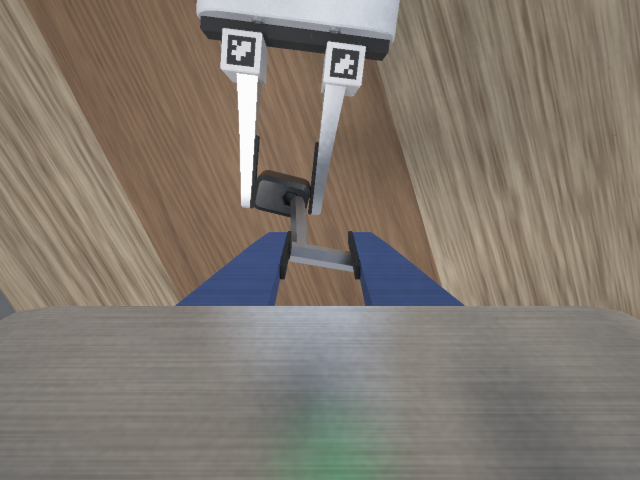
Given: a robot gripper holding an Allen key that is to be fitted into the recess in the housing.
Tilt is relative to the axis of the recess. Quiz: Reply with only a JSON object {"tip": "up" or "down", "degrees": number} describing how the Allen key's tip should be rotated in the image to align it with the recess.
{"tip": "down", "degrees": 3.6}
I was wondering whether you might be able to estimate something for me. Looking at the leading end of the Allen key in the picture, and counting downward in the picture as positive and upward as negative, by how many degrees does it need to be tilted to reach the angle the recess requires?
+3.6°
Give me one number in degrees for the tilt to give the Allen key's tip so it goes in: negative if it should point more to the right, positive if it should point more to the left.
-3.9°
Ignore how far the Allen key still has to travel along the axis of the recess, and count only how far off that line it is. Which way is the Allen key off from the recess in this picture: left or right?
right
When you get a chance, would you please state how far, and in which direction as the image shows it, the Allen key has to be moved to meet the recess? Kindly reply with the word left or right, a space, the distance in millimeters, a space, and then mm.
left 3.6 mm
